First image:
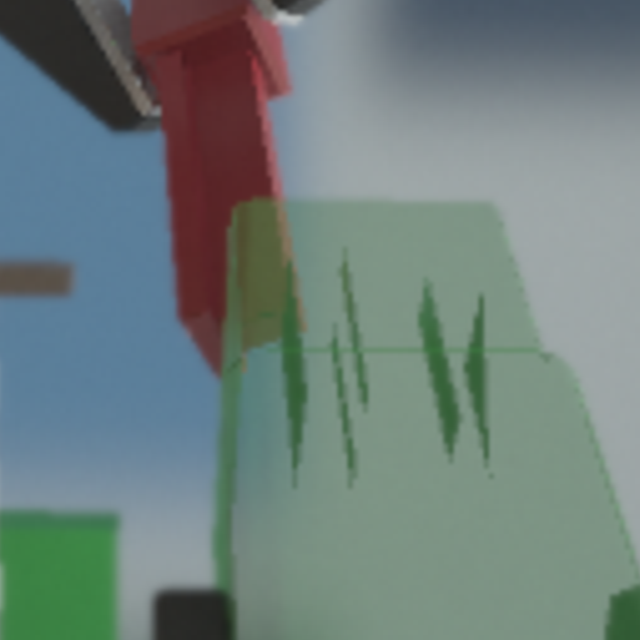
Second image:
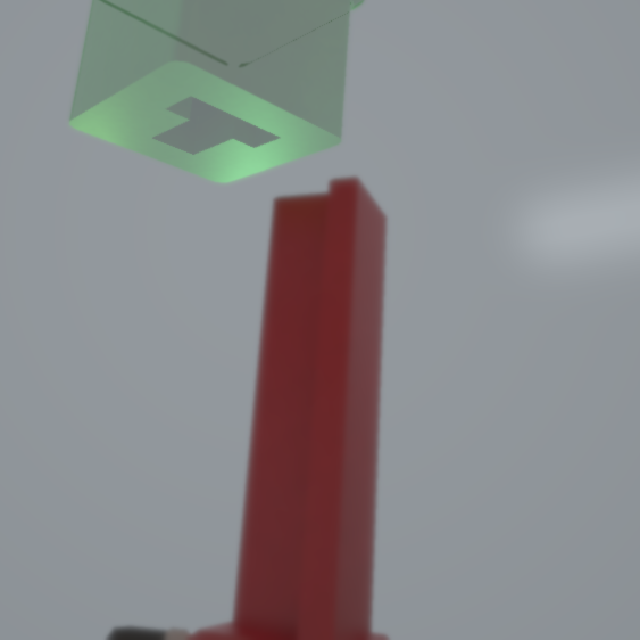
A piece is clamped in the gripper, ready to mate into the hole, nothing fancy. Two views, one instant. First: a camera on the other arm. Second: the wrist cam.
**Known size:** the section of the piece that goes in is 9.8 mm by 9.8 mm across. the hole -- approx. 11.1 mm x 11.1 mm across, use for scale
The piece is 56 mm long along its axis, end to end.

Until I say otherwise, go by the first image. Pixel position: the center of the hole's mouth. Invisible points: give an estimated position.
(353, 297)
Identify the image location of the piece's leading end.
(248, 337)
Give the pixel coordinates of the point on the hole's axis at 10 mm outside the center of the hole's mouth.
(340, 215)
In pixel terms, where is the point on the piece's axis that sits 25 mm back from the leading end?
(225, 154)
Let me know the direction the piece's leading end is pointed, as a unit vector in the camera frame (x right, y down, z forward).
[0.06, 0.68, -0.74]
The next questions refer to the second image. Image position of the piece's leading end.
(326, 199)
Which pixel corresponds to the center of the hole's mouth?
(203, 133)
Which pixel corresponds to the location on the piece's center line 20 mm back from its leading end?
(312, 403)
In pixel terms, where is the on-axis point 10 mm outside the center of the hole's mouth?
(191, 227)
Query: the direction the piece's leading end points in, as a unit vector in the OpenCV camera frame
[0.09, -0.93, 0.35]
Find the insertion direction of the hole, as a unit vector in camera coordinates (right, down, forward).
[0.09, -0.95, 0.29]
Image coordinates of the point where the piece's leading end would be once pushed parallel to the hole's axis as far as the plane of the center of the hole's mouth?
(330, 148)
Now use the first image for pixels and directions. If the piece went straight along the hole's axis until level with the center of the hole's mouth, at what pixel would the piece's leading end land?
(252, 384)
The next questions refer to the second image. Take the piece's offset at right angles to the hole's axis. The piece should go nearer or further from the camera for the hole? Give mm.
Nearer, 1 mm.
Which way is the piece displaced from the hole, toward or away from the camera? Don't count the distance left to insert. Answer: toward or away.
away
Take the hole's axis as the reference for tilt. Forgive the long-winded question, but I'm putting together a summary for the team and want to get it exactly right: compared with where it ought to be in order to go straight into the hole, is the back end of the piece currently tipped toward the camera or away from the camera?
Toward
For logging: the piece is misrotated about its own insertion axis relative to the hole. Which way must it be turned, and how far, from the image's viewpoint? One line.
counterclockwise 24 degrees
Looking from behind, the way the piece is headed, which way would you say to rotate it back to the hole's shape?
Counterclockwise.
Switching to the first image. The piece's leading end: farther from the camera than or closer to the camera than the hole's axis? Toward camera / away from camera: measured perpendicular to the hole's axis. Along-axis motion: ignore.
farther
